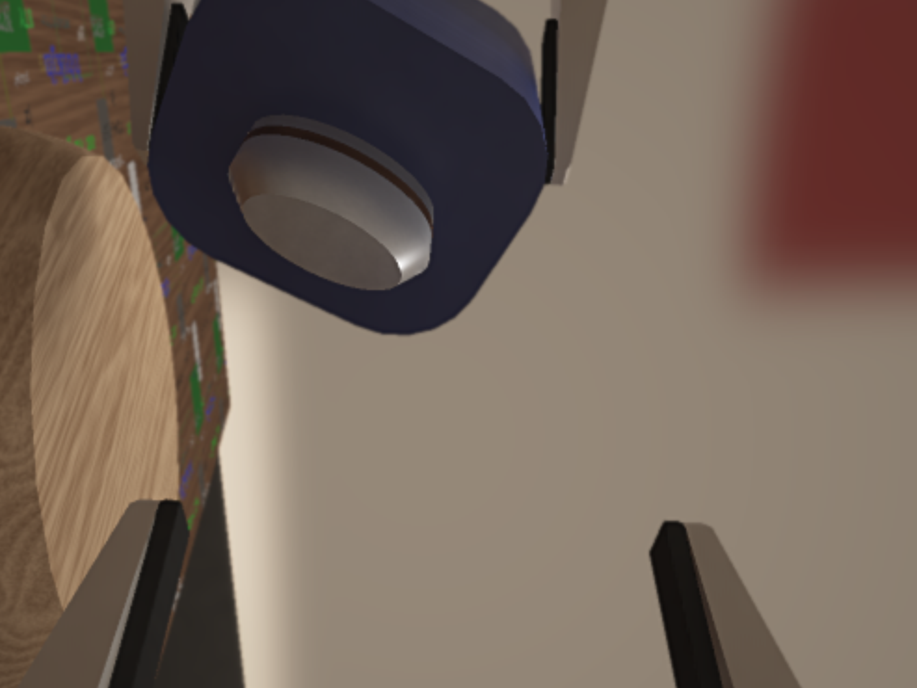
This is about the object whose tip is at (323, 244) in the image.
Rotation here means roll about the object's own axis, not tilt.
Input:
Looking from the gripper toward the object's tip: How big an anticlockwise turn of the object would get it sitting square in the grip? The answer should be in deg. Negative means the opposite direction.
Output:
-27

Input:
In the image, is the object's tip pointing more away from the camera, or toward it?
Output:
Toward

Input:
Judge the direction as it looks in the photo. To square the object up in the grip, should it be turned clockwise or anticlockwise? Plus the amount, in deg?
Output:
Anticlockwise, 27°

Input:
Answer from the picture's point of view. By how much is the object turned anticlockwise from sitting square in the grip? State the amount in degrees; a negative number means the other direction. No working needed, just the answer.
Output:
-27

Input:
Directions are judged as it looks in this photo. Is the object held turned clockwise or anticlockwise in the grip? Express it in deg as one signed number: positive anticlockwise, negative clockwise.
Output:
-27
